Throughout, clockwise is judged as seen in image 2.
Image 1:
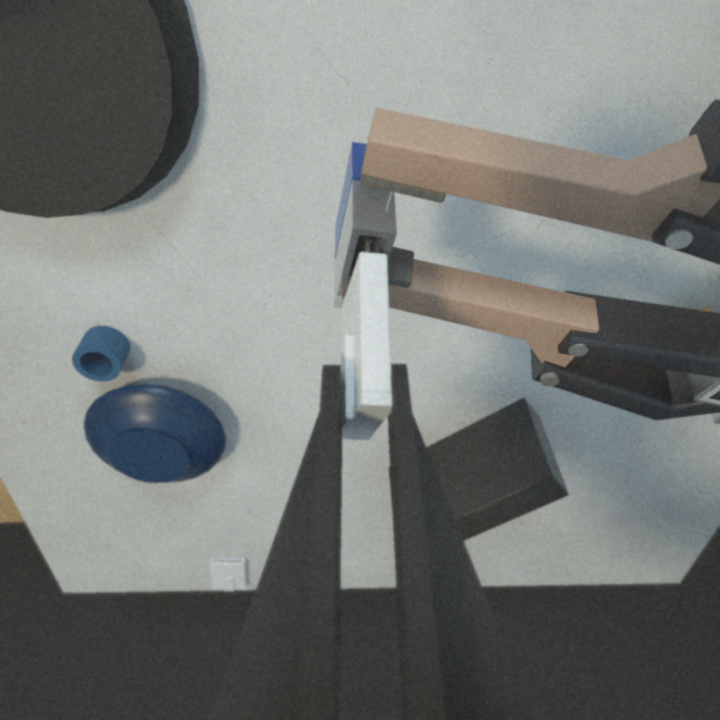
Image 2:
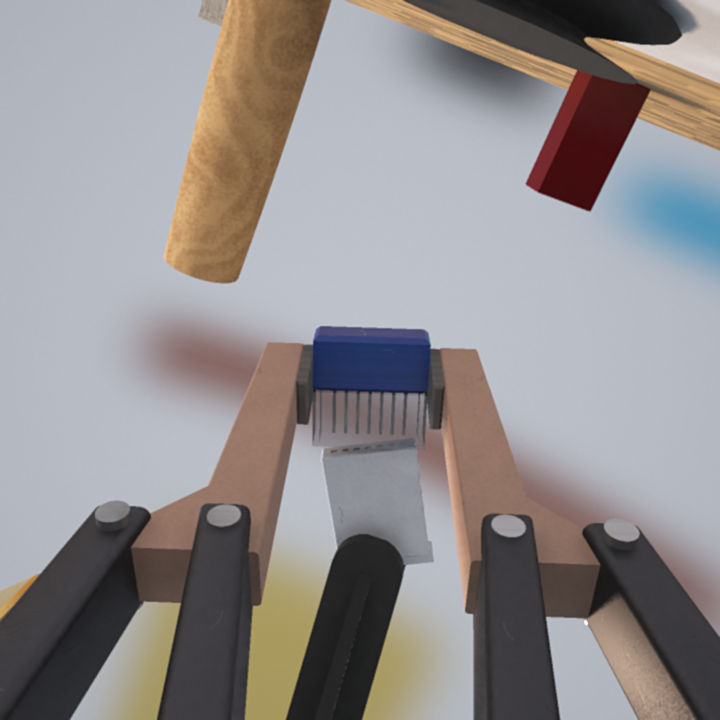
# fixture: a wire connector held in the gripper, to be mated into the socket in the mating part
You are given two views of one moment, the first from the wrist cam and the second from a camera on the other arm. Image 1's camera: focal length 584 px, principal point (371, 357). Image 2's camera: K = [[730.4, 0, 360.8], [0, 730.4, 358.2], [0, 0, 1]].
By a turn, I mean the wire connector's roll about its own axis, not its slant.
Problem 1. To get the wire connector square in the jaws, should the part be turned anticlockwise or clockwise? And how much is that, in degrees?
11° clockwise
